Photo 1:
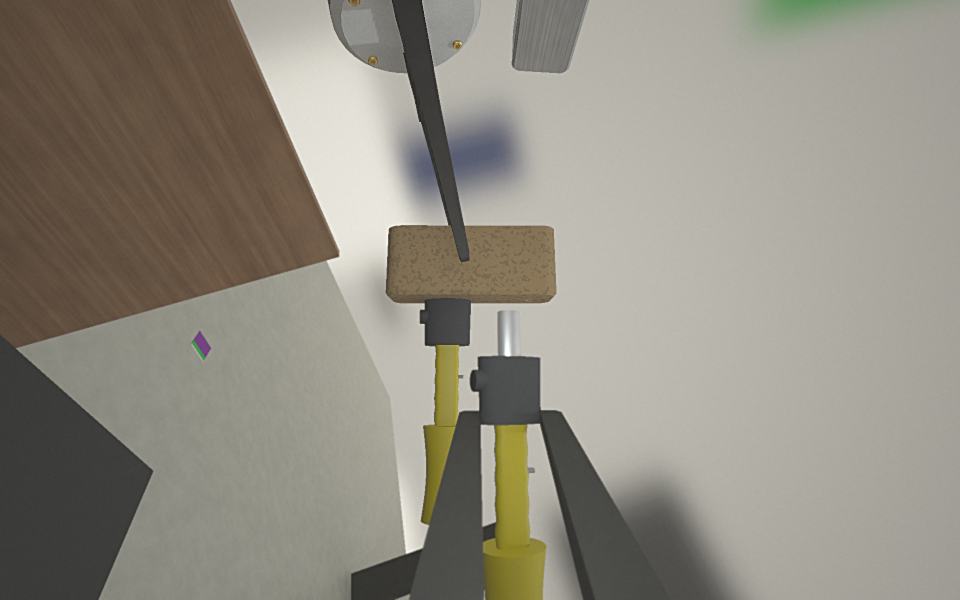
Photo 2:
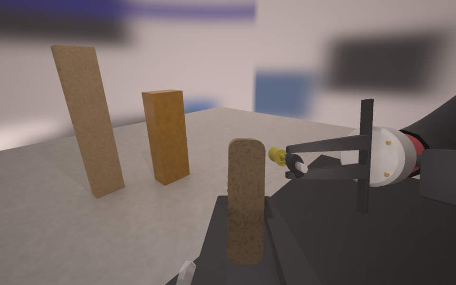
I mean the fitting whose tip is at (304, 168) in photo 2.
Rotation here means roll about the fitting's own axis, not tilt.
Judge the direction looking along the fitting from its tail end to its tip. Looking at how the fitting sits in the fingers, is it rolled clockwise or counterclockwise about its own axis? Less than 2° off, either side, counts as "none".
clockwise

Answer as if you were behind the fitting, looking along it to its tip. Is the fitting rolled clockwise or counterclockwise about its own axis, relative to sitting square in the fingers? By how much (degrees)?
19° clockwise

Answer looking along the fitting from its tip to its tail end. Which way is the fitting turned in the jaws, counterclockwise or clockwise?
counterclockwise

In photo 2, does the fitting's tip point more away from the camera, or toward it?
toward
